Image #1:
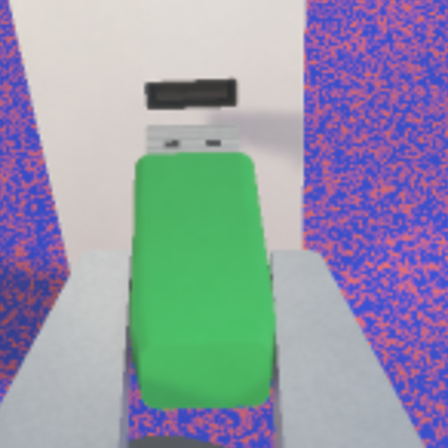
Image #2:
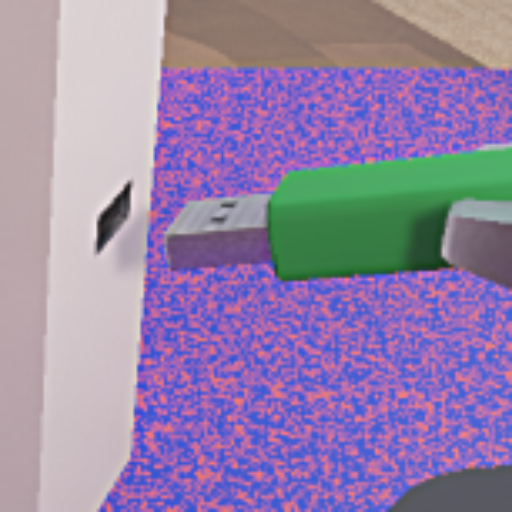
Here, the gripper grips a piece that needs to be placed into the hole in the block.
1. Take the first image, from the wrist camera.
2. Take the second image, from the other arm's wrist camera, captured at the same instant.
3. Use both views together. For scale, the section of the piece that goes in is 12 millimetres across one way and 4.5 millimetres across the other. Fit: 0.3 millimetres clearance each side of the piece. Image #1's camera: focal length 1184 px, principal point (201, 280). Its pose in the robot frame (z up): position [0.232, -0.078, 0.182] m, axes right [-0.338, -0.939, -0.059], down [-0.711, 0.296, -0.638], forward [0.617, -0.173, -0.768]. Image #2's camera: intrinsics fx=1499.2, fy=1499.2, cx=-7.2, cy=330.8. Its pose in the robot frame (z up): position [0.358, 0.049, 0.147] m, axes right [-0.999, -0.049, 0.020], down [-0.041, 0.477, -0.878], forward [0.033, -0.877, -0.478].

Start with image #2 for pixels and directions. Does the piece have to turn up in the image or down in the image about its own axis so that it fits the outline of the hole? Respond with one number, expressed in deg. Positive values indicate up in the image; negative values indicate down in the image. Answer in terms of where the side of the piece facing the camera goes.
-3
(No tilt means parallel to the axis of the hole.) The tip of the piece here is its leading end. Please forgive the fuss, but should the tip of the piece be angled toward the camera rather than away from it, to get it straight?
Yes
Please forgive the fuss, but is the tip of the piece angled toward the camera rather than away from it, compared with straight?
No
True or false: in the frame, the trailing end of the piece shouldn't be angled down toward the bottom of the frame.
False
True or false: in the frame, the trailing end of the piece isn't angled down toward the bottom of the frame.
True
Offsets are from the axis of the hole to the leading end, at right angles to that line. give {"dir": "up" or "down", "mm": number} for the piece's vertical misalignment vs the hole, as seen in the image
{"dir": "down", "mm": 0.7}
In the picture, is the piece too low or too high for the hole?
It's too low in the picture.
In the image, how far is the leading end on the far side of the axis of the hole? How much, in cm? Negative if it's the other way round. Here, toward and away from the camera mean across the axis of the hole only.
0.04
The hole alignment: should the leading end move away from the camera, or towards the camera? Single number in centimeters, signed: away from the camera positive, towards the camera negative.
-0.04
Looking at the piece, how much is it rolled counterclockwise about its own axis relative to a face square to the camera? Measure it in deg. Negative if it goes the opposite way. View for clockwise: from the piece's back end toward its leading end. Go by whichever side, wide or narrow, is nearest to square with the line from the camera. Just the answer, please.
18
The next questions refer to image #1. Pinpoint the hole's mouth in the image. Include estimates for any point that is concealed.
(191, 94)
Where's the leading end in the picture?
(192, 138)
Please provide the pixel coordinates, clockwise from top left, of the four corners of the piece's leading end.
(146, 124), (237, 122), (237, 152), (147, 154)
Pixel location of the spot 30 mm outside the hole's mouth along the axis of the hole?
(190, 260)
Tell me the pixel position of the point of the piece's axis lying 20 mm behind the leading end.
(196, 217)
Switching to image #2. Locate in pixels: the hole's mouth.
(113, 217)
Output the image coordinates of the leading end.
(178, 235)
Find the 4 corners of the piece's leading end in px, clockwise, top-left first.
(187, 200), (194, 236), (168, 271), (161, 234)
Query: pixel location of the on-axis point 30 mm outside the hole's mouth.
(371, 264)
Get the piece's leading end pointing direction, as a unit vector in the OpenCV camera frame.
[-0.91, 0.06, 0.40]
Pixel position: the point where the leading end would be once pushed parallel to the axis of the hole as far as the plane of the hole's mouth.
(113, 223)
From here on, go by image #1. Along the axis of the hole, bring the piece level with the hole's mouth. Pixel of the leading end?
(192, 99)
